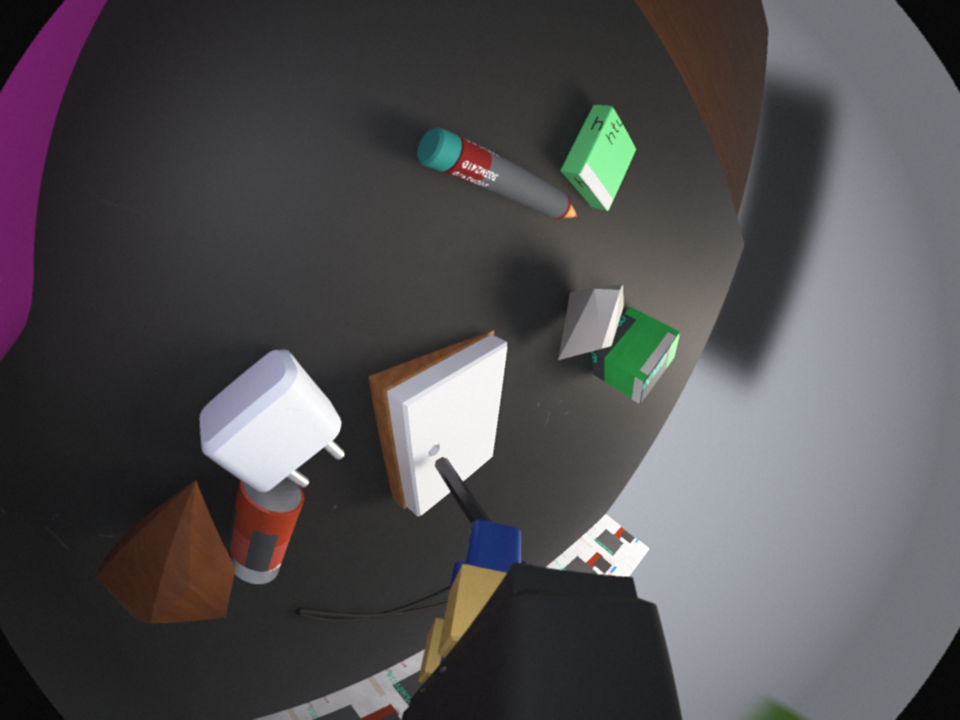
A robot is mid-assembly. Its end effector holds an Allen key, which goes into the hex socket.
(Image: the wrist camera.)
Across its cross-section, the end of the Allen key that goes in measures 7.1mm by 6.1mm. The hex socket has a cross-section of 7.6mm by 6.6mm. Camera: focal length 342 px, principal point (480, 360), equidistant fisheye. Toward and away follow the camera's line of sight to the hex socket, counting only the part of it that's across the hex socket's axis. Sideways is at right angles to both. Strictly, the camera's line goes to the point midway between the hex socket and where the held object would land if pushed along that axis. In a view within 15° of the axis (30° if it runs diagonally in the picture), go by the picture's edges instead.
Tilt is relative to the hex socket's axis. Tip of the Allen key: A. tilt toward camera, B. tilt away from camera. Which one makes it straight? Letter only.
A
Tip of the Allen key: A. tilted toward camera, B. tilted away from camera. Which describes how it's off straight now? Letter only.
B
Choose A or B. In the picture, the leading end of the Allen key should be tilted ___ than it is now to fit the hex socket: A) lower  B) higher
A
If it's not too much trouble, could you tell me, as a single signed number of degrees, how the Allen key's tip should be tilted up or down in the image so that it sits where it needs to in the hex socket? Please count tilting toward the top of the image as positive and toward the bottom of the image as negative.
-14.7°
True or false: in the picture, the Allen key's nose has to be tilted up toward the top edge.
False
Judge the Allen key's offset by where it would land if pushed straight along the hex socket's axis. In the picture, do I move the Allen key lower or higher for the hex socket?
Move it higher in the picture.
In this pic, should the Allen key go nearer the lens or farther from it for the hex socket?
Nearer
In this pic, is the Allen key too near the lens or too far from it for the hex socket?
Too far
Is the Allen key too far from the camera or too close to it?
Too far from the camera, by 3.2 mm.
